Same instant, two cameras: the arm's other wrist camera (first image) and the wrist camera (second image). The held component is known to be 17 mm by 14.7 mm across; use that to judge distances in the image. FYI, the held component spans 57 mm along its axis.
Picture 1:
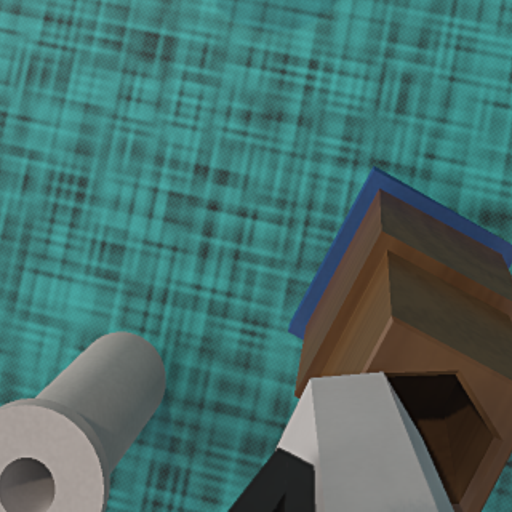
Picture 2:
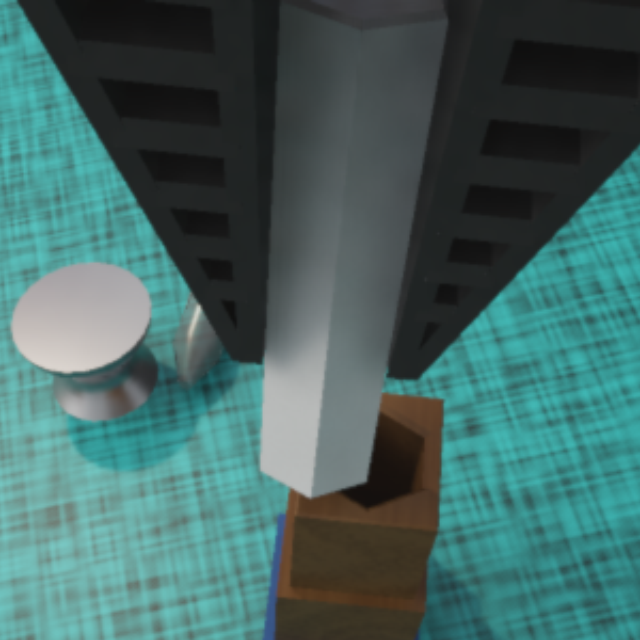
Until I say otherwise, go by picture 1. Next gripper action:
Swing the held component's tail end 6.4 degrees left and 10.2 degrees farther from the camera, pivoting on its leading end. Move the held component 0.85 cm right and 0.16 cm farther from the camera. Then guide it straight in.
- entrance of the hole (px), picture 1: [421, 444]
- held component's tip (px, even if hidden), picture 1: [348, 443]
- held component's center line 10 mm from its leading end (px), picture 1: [356, 481]
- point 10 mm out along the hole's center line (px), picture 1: [427, 501]
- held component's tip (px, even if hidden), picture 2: [315, 457]
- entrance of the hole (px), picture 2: [372, 453]
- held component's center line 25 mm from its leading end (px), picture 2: [332, 301]
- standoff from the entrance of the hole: 0.18 cm
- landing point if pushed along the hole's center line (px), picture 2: [314, 465]
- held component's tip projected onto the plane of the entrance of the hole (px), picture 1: [348, 434]
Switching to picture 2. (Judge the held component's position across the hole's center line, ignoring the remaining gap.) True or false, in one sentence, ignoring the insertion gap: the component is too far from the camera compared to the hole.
False, it is not too far from the camera.
